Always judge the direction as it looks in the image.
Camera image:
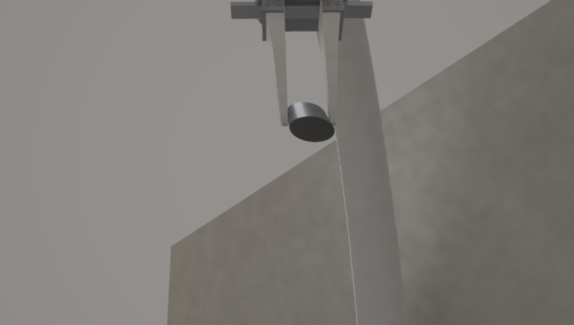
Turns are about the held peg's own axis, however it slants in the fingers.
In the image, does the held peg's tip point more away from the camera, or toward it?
Toward
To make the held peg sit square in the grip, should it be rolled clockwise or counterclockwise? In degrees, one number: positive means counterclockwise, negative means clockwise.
8
